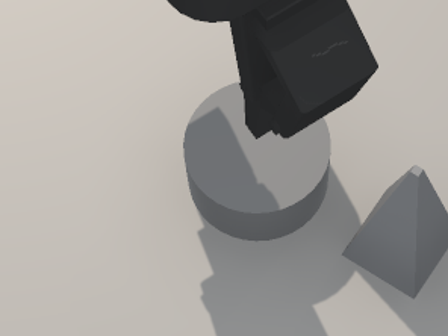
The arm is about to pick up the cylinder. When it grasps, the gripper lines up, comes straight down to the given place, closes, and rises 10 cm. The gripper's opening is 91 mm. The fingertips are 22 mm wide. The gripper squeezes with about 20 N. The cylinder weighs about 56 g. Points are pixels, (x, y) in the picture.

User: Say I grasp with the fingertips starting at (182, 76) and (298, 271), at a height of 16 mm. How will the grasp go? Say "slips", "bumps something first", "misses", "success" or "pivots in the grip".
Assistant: success
